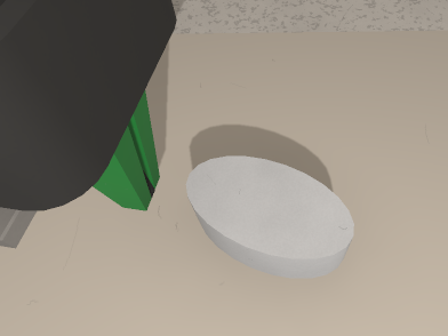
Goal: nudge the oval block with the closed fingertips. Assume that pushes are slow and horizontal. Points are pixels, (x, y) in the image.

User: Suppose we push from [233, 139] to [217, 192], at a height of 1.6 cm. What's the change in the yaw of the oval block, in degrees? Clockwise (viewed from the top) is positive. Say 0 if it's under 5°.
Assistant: -26
